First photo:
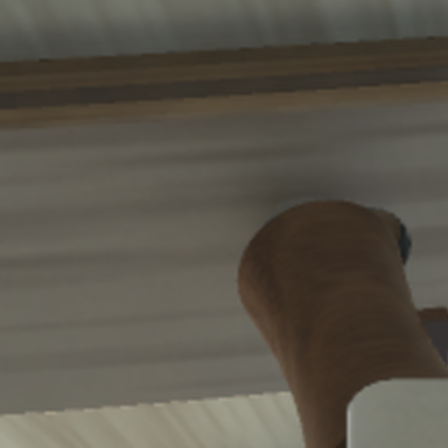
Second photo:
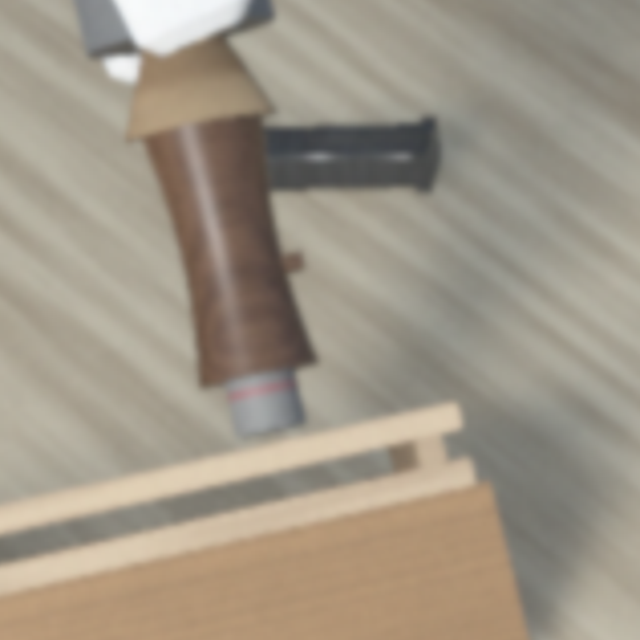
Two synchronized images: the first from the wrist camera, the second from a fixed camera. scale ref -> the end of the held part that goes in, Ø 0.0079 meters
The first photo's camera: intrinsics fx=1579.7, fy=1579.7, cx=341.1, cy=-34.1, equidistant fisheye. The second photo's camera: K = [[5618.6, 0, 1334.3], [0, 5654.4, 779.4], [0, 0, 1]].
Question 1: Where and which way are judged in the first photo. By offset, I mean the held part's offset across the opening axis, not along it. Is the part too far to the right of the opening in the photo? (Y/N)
N
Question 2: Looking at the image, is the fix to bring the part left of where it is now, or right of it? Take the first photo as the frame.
The fix is to bring it right.
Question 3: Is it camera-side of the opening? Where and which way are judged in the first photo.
Yes.
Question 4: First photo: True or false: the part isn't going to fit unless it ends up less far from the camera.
False
